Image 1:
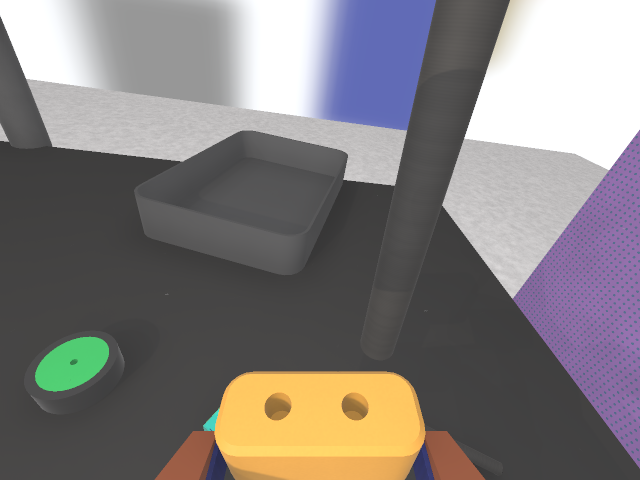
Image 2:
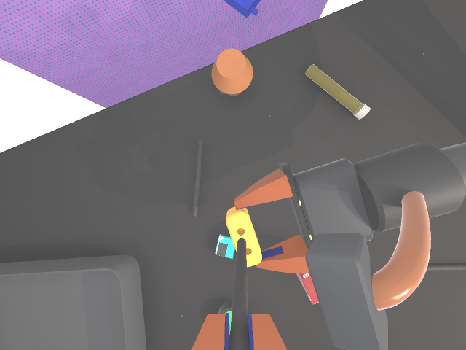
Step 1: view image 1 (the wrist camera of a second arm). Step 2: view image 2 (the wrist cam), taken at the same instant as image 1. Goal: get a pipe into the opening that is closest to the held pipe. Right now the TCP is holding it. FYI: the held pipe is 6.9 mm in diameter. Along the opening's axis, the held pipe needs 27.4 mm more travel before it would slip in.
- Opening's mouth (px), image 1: [355, 405]
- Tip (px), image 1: [376, 345]
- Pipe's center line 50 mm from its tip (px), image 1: [454, 62]
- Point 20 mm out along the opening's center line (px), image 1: [361, 362]
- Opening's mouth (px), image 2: [240, 231]
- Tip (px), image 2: [241, 242]
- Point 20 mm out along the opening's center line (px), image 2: [241, 241]
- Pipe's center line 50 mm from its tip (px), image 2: [240, 279]
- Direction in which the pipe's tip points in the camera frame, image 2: [0.05, -0.09, 0.99]
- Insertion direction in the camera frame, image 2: [0.01, -0.14, 0.99]
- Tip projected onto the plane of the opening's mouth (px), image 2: [240, 228]
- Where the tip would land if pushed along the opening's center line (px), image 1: [365, 409]
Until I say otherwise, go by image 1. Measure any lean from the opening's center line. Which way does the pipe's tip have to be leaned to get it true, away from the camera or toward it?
Away
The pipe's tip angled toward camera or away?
toward
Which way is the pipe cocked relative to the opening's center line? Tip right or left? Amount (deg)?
Left, 3 degrees
